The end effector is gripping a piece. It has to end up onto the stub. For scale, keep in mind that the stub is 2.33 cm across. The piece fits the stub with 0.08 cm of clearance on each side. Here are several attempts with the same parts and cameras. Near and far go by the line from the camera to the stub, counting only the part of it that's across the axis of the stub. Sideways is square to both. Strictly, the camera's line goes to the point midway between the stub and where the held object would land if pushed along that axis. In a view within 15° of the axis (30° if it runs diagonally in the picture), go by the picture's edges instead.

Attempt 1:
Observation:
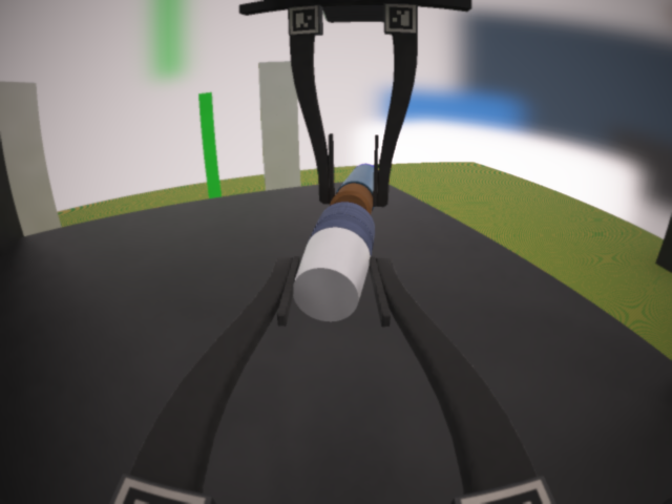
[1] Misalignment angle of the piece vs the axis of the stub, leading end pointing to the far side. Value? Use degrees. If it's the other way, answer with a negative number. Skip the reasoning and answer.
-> -7

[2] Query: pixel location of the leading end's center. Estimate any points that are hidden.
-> (346, 228)

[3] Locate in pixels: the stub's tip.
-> (349, 211)

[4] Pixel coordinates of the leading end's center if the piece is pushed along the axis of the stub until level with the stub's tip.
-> (351, 216)

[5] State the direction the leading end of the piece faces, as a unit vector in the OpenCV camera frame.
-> [0.16, -0.49, 0.86]

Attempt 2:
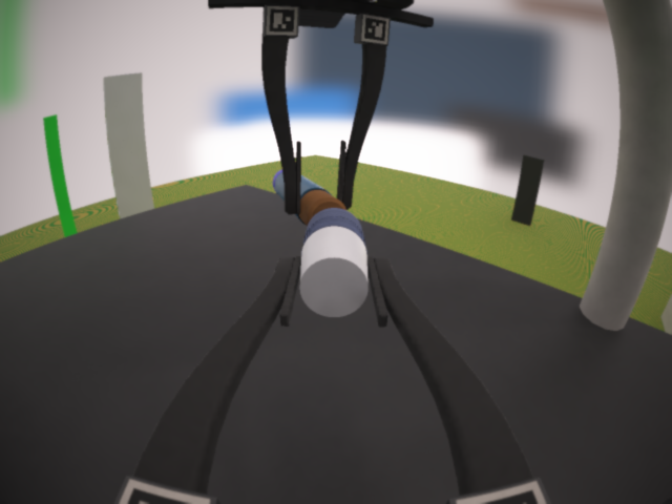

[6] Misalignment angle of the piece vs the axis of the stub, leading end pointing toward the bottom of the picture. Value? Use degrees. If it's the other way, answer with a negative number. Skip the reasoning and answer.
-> 0

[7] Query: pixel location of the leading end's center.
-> (334, 235)

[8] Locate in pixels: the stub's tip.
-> (328, 218)

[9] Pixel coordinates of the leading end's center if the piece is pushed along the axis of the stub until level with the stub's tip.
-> (322, 223)

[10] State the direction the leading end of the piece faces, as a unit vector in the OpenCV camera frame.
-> [0.00, -0.38, 0.92]

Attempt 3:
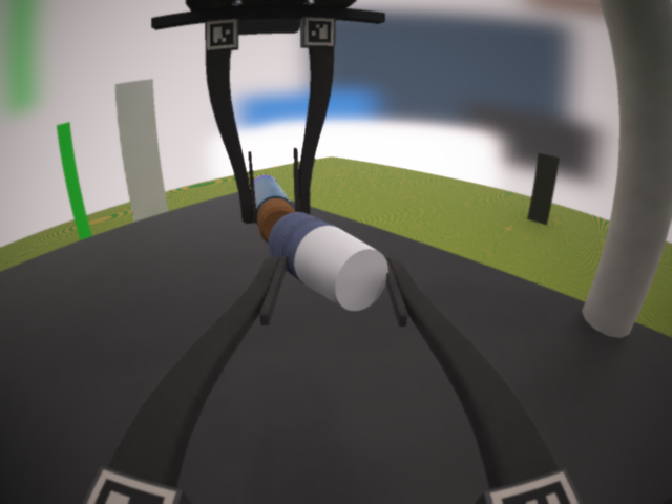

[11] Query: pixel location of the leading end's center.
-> (295, 240)

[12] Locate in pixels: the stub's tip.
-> (280, 227)

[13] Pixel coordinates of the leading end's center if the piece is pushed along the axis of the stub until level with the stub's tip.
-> (288, 226)

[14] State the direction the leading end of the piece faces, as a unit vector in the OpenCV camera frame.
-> [-0.54, -0.29, 0.79]

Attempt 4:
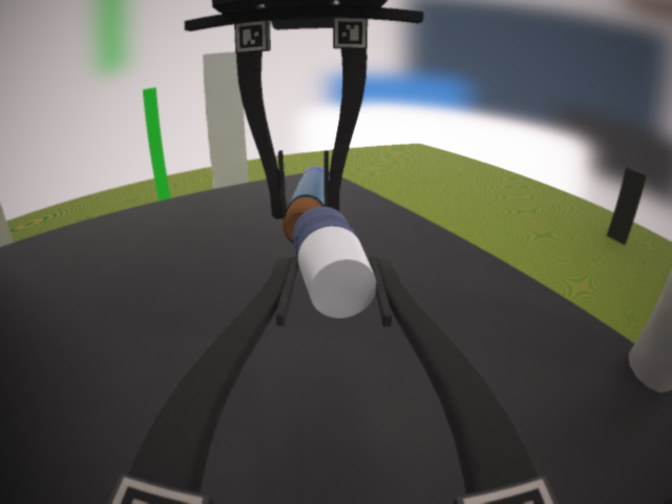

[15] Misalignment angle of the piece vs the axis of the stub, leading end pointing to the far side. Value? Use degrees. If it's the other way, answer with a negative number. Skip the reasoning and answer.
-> 3

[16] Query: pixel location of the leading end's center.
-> (321, 233)

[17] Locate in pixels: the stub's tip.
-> (302, 228)

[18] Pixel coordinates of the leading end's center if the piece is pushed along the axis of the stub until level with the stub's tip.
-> (323, 218)

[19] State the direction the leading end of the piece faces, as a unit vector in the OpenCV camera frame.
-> [-0.18, -0.40, 0.90]

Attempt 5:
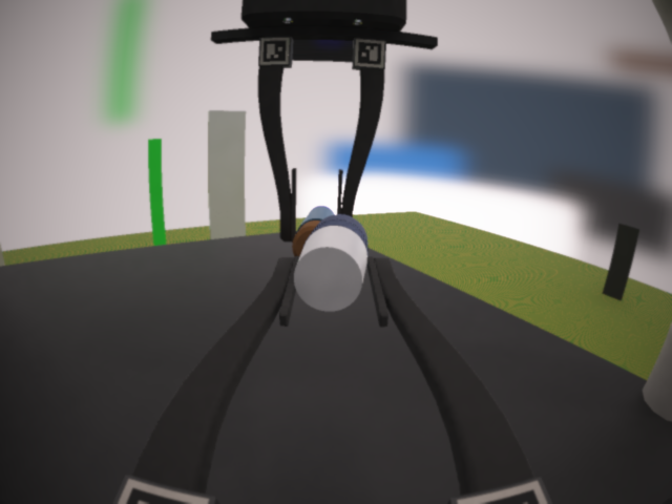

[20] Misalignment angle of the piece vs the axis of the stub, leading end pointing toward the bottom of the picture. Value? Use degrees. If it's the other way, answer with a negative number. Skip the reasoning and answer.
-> -3

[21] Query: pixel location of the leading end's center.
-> (339, 242)

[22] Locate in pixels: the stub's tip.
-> (313, 248)

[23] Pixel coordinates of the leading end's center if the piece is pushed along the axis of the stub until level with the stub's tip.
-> (339, 238)

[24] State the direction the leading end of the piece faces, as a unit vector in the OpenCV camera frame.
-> [0.08, -0.26, 0.96]

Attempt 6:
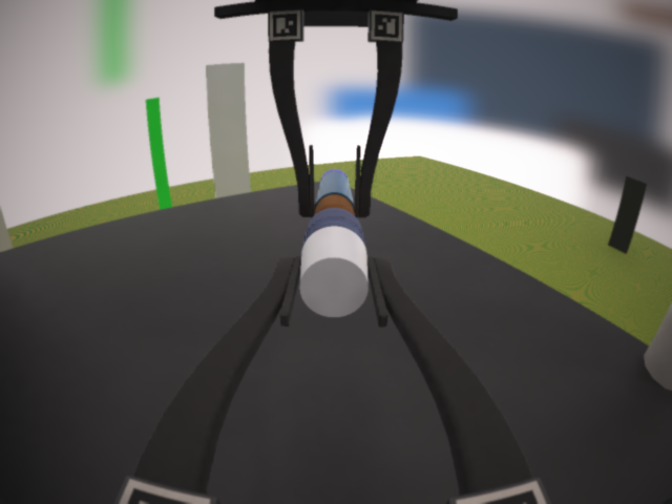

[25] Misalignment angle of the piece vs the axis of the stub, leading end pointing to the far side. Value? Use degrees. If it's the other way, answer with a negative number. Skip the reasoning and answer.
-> 0

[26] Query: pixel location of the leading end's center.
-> (334, 235)

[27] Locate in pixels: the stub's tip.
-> (334, 225)

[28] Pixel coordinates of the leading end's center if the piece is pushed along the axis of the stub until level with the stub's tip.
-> (334, 225)

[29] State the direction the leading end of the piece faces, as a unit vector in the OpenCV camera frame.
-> [0.00, -0.38, 0.92]

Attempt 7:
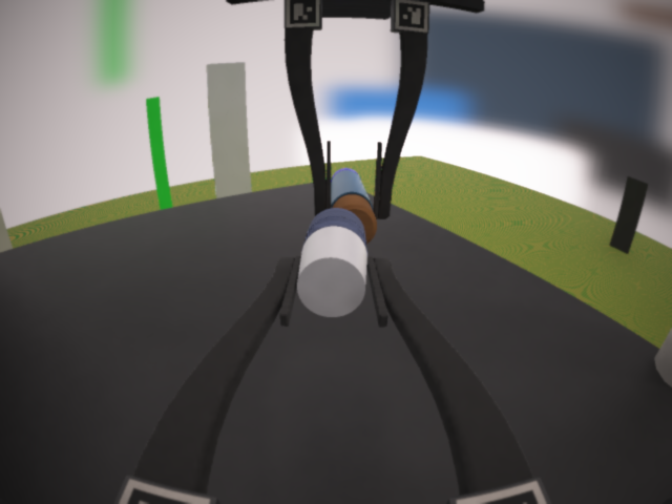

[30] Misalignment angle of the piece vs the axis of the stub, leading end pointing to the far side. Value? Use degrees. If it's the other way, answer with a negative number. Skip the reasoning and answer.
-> 0

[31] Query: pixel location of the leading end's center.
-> (336, 235)

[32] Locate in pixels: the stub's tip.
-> (354, 227)

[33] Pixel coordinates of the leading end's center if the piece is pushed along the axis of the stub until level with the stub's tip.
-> (336, 233)

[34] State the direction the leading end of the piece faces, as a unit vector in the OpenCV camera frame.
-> [0.04, -0.38, 0.92]

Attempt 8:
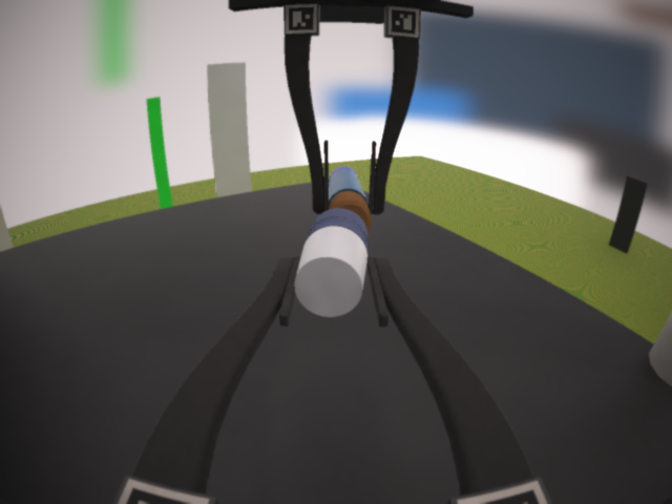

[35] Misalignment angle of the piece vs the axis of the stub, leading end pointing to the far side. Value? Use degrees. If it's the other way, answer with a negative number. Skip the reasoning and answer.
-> 1

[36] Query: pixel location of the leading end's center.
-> (339, 235)

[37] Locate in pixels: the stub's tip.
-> (349, 221)

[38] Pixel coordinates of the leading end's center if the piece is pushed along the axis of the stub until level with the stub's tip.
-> (338, 226)

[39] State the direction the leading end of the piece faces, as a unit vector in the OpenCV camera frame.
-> [0.08, -0.37, 0.92]
